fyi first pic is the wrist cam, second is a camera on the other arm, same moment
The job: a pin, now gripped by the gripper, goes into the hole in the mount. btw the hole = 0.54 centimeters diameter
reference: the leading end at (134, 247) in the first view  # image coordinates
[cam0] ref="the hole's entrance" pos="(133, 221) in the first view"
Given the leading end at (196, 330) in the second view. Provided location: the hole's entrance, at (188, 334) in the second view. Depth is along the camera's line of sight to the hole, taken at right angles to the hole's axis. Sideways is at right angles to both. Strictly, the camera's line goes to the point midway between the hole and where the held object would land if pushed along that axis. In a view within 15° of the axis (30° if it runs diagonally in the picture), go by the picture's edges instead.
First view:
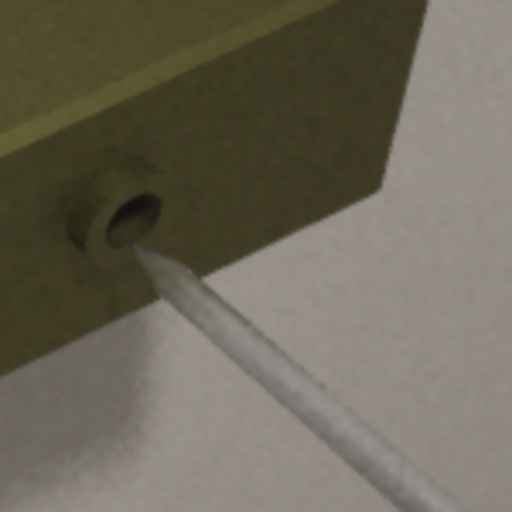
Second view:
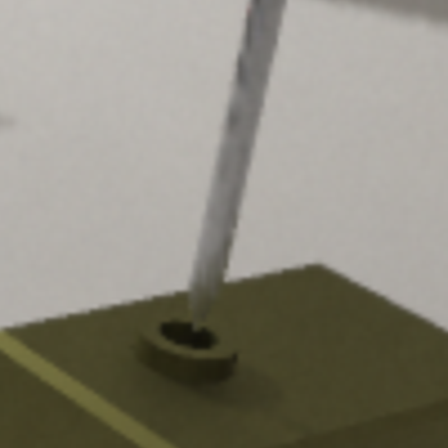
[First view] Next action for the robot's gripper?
Shift the pin 1 mm up in the image. Then push it straight in.
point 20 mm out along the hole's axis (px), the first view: (320, 377)
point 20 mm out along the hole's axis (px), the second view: (232, 128)
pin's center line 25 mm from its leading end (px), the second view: (253, 67)
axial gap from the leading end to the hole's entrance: 1 mm
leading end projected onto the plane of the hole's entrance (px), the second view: (193, 343)
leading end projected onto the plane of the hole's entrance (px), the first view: (123, 238)
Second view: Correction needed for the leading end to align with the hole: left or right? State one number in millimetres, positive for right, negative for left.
-1
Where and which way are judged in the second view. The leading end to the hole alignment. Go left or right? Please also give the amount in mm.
left, 1 mm
